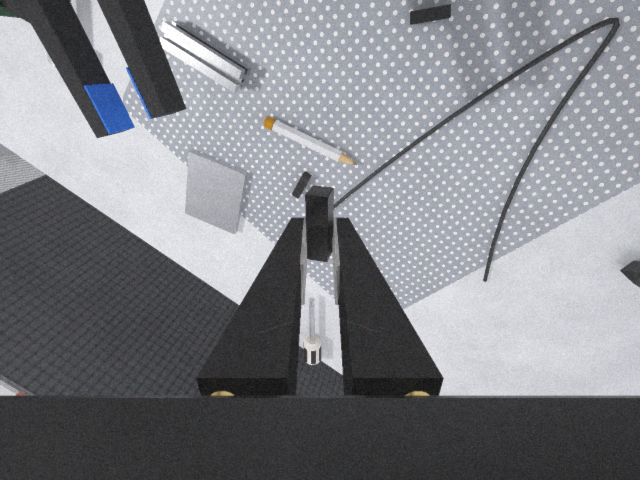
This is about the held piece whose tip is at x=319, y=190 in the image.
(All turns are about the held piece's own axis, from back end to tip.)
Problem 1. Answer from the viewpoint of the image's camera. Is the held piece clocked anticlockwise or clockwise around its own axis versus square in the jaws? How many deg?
15.7° clockwise
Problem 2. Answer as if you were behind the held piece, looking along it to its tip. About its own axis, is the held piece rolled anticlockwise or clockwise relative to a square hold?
Anticlockwise
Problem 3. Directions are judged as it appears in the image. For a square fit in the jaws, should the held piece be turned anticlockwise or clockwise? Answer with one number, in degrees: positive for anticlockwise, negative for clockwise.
15.7
